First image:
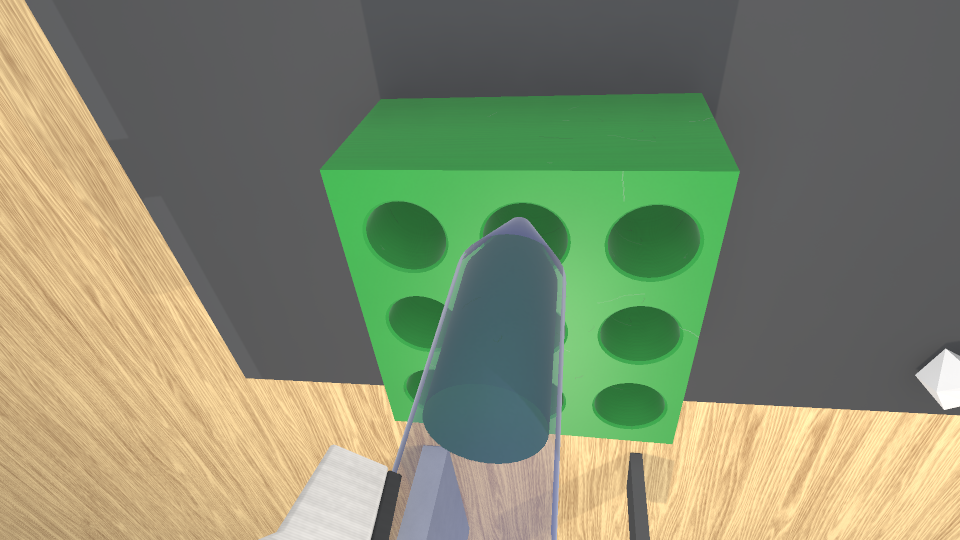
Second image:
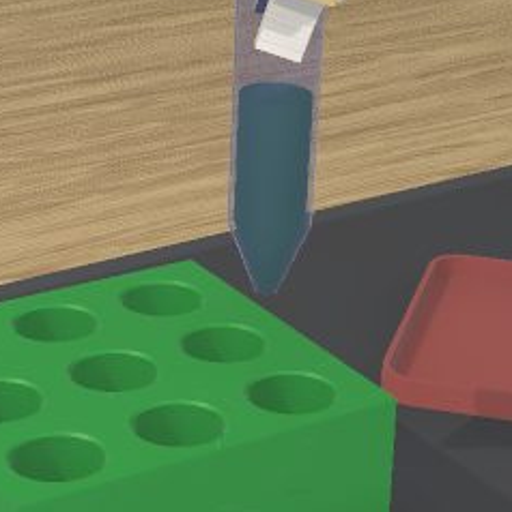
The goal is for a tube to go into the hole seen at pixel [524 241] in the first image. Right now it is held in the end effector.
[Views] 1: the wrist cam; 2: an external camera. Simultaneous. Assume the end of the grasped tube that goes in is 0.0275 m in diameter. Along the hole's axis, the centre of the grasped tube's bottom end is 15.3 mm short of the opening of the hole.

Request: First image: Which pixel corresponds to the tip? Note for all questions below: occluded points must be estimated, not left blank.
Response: (519, 227)
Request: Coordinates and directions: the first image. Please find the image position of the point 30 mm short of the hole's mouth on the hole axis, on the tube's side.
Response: (514, 302)
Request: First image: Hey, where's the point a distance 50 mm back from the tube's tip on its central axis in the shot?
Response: (497, 354)
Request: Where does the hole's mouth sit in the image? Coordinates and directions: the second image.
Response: (223, 342)
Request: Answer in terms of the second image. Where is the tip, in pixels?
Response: (266, 291)
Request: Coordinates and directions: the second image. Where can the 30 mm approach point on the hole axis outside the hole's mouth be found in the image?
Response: (225, 258)
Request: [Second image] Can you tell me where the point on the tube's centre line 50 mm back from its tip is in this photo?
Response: (273, 148)
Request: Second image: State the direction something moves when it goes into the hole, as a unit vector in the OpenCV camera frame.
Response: [-0.03, 0.90, 0.44]
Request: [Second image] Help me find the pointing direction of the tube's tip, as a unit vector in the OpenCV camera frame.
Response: [-0.05, 0.90, 0.44]
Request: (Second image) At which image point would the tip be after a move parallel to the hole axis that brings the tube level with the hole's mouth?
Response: (264, 332)
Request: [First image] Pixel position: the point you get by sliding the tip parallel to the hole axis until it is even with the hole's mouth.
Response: (524, 200)
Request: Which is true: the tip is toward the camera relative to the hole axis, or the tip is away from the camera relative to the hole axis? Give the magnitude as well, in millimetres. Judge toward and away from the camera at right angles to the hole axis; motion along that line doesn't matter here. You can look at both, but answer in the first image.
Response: Toward, 15.5 mm
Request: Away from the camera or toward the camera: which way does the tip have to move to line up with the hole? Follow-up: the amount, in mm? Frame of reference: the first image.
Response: Away, 15.5 mm
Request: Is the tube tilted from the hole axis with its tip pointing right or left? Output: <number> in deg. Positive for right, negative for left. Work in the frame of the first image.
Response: 0
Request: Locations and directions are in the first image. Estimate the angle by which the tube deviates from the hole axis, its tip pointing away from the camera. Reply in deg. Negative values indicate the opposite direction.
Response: 1
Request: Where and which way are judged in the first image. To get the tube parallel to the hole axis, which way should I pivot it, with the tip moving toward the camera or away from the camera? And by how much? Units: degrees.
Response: Toward, 1 degree
